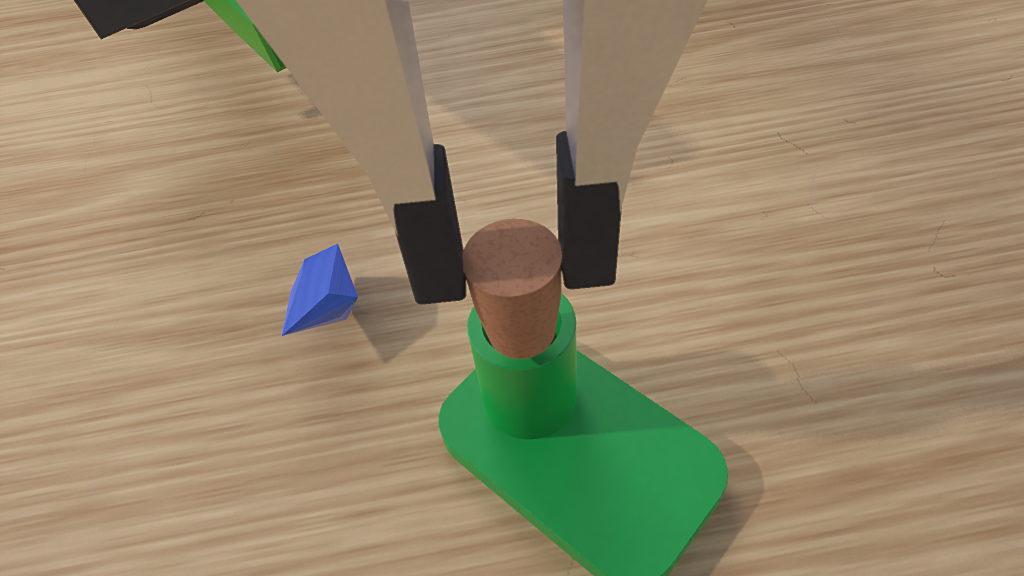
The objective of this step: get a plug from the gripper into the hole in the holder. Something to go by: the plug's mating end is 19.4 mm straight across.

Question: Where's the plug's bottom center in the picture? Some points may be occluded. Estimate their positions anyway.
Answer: (521,330)
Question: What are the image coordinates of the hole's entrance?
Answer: (521,322)
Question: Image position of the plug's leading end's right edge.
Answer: (554,326)
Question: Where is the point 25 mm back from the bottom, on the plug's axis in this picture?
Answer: (512,263)
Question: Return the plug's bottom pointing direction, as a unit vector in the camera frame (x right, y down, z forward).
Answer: [0.08, 0.59, 0.80]
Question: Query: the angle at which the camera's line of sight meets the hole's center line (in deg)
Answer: 35°
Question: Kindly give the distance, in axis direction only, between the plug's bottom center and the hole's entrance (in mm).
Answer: 6.5 mm
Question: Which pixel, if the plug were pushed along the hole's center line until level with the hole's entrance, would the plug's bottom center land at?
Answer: (523,345)
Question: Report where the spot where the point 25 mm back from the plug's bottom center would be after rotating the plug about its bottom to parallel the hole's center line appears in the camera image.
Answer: (514,262)
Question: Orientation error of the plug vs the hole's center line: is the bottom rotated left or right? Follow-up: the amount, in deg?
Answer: right, 1°
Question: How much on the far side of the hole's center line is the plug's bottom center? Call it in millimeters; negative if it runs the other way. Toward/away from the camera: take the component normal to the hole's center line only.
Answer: -6.8
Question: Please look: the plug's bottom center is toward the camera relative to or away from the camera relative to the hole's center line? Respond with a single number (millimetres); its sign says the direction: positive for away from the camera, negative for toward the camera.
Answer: -6.8
